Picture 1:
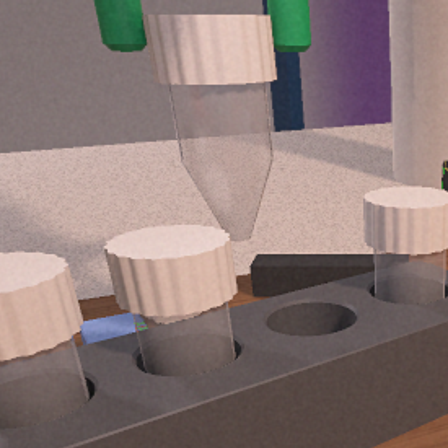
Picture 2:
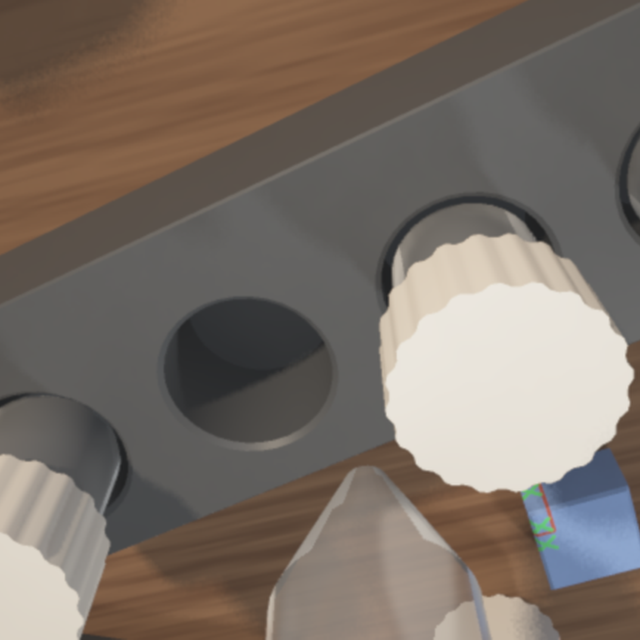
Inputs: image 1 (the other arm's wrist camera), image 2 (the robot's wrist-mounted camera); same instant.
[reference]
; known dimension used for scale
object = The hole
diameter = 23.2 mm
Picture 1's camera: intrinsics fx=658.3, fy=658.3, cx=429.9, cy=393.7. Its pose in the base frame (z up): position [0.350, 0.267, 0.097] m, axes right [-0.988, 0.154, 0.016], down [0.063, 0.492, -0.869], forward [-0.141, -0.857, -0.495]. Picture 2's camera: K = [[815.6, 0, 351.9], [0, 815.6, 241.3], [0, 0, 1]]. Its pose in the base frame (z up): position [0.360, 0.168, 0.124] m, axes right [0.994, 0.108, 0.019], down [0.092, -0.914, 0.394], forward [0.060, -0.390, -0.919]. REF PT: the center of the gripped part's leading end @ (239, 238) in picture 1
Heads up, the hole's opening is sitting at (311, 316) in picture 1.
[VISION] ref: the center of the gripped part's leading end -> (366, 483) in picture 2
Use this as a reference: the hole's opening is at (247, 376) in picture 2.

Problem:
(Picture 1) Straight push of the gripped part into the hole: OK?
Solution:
Not yet. Move the gripped part 16 mm right. Then push it straight in.

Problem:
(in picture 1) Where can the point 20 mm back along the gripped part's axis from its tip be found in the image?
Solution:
(227, 150)

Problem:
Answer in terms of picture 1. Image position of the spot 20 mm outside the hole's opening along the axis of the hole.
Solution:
(305, 240)

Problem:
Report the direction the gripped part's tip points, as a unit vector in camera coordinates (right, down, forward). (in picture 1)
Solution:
[0.00, 0.87, 0.49]

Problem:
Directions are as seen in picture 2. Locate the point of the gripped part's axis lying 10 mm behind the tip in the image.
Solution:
(371, 549)

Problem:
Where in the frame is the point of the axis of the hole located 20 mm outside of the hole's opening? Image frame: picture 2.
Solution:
(230, 472)

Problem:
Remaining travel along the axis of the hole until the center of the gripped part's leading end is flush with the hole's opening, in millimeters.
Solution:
21 mm

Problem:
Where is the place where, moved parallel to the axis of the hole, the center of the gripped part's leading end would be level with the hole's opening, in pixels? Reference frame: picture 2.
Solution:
(361, 380)

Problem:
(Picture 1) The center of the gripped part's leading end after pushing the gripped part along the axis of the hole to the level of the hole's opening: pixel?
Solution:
(250, 320)

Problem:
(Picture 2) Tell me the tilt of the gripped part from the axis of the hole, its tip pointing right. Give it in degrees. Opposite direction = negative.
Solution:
-0.8

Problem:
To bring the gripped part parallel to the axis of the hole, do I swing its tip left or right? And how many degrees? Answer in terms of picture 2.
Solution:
0.8° right
